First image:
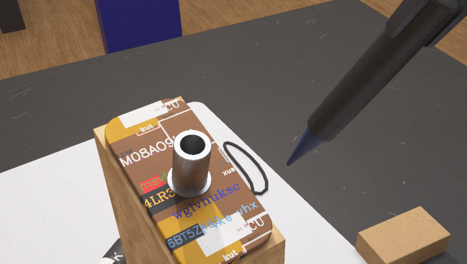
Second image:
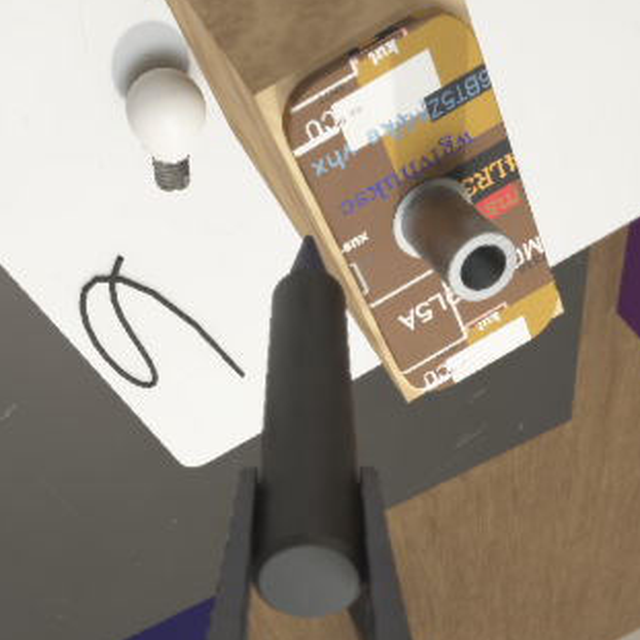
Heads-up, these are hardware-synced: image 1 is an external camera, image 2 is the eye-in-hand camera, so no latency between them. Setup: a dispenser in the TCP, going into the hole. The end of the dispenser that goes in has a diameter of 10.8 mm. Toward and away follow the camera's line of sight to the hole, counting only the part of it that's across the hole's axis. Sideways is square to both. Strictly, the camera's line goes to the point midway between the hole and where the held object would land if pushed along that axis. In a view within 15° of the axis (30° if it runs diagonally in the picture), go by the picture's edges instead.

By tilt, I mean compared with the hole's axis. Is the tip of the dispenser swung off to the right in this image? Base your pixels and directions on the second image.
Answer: Yes.
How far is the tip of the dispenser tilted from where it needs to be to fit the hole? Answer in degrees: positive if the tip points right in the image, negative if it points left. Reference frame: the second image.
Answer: +12°
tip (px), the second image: (308, 239)
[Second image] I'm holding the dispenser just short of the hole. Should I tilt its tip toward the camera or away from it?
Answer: Toward the camera.
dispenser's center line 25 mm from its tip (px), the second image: (308, 293)
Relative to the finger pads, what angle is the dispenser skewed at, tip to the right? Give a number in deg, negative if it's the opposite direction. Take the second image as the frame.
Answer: 0
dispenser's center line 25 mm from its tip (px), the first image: (317, 132)
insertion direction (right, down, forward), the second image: [-0.30, -0.55, 0.78]
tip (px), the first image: (288, 164)
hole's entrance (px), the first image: (192, 144)
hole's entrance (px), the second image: (483, 267)
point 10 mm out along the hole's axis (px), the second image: (503, 287)
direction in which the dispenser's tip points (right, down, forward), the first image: [-0.41, 0.58, 0.71]
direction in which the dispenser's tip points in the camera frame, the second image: [0.00, -0.55, 0.84]
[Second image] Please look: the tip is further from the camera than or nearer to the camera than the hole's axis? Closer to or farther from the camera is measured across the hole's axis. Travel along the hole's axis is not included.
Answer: nearer
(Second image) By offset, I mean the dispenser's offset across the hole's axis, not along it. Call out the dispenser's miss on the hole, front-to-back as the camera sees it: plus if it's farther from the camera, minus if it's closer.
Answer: -37 mm
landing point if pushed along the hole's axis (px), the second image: (308, 238)
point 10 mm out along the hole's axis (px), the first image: (193, 131)
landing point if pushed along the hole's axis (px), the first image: (288, 164)
